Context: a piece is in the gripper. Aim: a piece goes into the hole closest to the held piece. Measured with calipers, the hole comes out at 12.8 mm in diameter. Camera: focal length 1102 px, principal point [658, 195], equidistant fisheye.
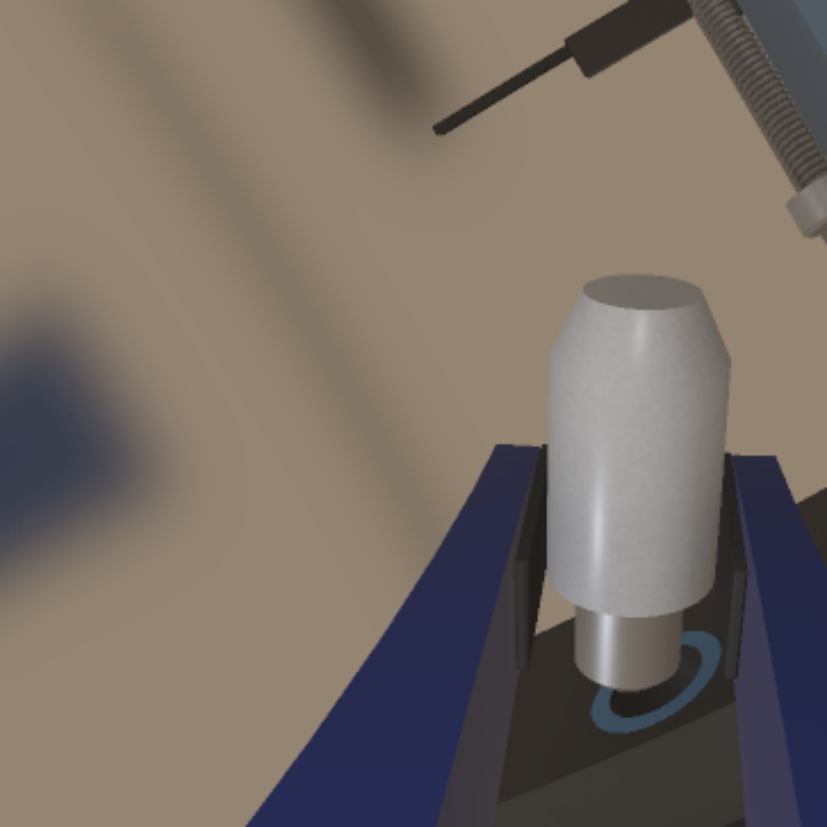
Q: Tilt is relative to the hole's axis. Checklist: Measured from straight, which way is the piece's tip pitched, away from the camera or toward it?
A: The tip is pitched 16° away from the camera.

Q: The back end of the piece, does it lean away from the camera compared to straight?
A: No

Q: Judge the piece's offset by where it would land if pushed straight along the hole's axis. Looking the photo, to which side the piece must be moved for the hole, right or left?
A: Right

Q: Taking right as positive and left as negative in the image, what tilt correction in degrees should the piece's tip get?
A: 30°

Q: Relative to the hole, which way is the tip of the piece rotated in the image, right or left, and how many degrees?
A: Left, 30 degrees

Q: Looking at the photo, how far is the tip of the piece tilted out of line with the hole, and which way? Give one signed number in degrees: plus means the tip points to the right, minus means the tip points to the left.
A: -30°
